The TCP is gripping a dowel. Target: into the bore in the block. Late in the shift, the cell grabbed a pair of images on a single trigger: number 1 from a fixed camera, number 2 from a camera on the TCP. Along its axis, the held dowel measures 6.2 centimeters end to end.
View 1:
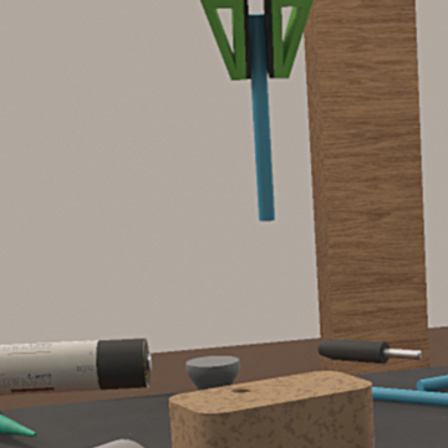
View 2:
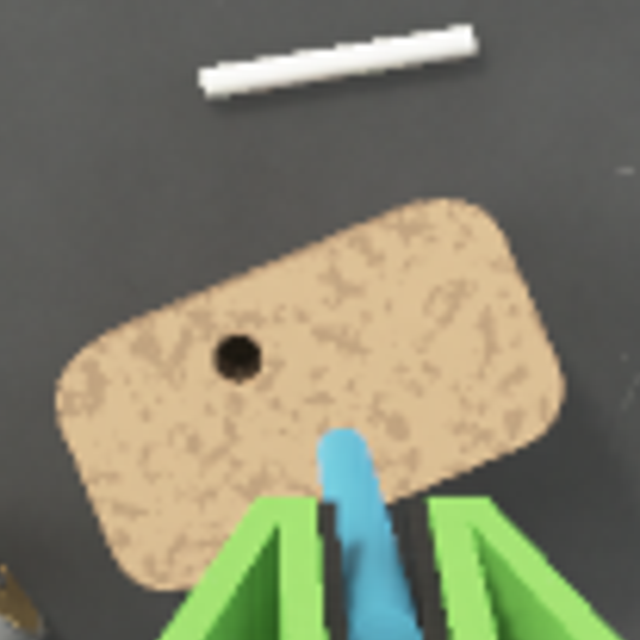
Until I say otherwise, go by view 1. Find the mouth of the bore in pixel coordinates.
x=242, y=390
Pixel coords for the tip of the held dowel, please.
x=267, y=219
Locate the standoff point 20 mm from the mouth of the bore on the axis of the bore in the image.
x=238, y=328
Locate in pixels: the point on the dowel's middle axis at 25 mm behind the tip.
x=262, y=138
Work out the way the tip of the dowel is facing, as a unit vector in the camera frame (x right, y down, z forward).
[0.01, 0.96, 0.30]
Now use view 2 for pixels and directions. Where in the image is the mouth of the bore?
x=238, y=359
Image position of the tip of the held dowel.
x=343, y=453
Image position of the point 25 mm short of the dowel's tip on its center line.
x=356, y=514
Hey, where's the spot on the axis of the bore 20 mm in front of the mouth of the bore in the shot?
x=237, y=372
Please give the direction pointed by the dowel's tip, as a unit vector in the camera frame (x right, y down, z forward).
[0.00, -0.02, 1.00]
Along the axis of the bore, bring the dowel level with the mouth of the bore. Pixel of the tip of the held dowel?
x=323, y=401
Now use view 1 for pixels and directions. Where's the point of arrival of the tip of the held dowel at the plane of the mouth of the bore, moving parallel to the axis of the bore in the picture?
x=277, y=391
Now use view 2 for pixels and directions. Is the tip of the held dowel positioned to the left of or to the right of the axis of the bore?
Right
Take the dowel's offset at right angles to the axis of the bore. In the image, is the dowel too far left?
No
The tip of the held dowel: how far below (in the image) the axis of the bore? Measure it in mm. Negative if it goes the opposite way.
5.2
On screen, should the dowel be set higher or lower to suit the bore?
higher
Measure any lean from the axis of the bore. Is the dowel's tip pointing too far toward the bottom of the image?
No
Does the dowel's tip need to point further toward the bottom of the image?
Yes
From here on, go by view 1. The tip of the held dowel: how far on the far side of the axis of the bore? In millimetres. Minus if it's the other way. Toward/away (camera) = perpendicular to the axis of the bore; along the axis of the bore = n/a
-4.6
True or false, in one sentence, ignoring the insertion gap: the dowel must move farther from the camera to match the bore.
True, it must move farther from the camera.
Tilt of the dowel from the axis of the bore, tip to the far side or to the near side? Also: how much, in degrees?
Far side, 5°
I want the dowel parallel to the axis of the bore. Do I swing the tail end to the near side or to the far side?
Far side
